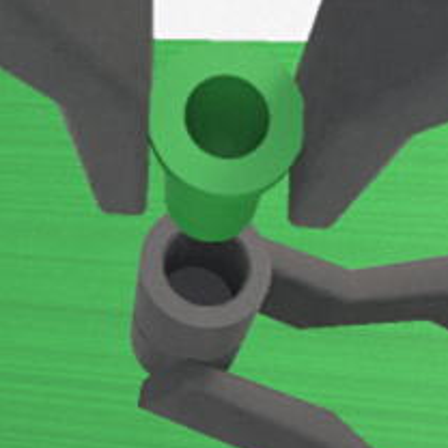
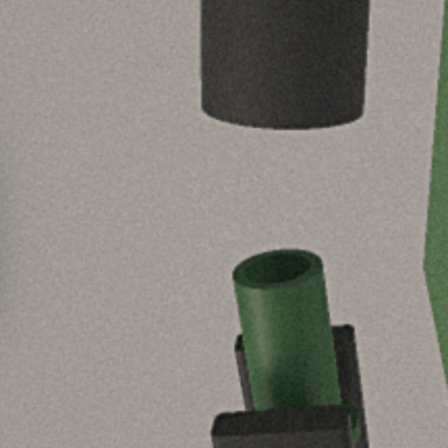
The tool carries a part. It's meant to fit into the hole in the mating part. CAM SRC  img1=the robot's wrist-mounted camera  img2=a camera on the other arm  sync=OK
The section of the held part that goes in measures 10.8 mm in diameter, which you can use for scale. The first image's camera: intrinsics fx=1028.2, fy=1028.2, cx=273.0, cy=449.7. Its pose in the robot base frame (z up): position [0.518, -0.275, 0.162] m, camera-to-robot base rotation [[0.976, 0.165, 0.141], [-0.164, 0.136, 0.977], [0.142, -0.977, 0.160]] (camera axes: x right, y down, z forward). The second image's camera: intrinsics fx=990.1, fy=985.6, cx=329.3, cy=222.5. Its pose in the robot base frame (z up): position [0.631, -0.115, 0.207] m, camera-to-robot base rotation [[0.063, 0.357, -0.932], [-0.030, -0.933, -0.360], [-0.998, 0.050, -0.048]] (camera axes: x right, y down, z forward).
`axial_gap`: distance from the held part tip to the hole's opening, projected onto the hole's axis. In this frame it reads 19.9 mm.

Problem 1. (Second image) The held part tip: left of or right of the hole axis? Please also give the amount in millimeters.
0 mm
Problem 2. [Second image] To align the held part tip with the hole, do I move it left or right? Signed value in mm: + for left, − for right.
0
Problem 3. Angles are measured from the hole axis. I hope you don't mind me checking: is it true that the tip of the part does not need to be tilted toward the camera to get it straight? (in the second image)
Yes
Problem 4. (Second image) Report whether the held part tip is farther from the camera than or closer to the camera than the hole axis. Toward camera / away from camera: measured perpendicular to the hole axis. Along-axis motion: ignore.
Farther
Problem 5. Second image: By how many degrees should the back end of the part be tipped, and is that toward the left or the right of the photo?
9°, toward the left.
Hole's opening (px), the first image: [206, 264]
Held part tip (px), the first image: [211, 195]
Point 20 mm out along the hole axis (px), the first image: [225, 198]
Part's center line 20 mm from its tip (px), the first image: [223, 132]
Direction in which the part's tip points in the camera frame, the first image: [-0.12, 0.06, 0.99]
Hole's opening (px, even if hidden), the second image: [282, 108]
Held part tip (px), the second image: [277, 268]
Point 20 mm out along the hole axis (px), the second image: [278, 274]
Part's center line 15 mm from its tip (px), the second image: [293, 376]
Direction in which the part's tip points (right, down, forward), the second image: [-0.11, -0.91, -0.39]
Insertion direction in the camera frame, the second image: [0.04, -0.93, -0.36]
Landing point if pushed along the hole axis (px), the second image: [281, 104]
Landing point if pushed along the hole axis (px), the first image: [194, 261]
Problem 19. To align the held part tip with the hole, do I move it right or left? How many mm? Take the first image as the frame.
Right, 2 mm
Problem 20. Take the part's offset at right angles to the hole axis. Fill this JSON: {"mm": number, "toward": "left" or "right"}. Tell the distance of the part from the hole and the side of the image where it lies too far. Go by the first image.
{"mm": 2, "toward": "left"}
